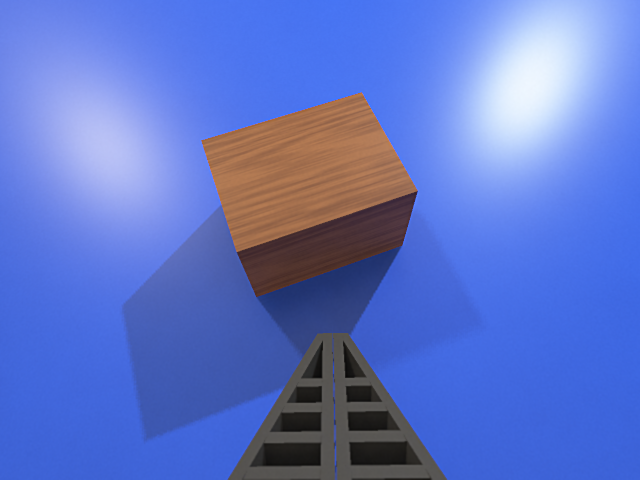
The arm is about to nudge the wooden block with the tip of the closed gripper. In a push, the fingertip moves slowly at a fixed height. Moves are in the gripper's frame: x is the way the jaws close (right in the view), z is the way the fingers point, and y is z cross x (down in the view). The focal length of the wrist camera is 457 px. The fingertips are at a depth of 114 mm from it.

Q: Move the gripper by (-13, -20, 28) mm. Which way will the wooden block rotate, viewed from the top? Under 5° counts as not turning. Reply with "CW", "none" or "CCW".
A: CW

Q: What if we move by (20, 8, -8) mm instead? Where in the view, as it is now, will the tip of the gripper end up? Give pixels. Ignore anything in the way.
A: (418, 397)

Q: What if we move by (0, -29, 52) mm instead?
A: (329, 176)

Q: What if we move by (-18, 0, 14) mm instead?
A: (266, 320)

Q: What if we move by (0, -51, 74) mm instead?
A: (327, 96)
